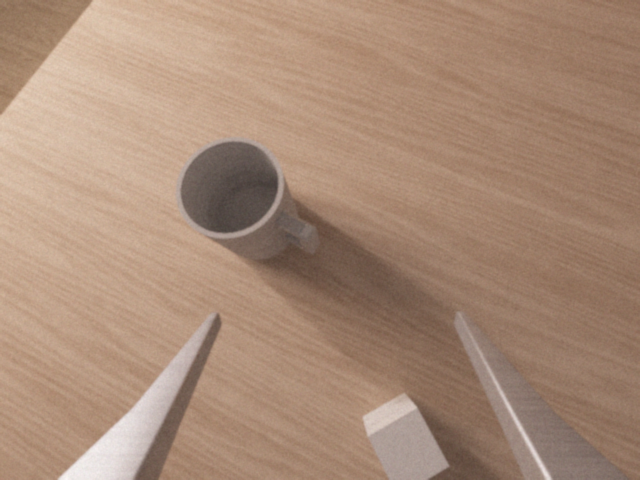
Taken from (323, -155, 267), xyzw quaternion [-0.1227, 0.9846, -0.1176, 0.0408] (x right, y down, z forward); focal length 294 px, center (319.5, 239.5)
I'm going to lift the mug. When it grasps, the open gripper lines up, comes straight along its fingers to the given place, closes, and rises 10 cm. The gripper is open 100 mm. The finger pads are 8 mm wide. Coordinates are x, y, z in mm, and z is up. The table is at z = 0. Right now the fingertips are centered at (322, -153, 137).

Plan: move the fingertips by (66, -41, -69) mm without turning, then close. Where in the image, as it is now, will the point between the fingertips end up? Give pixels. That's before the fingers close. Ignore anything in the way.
(259, 233)

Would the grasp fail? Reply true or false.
true

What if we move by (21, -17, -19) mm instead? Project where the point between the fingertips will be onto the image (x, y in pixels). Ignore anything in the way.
(302, 273)

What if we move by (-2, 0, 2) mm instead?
(341, 319)

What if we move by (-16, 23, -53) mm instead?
(352, 363)

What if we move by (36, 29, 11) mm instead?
(224, 369)

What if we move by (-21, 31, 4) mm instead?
(370, 412)

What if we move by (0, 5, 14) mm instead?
(332, 332)

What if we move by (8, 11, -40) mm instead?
(317, 332)

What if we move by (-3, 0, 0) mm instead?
(341, 319)
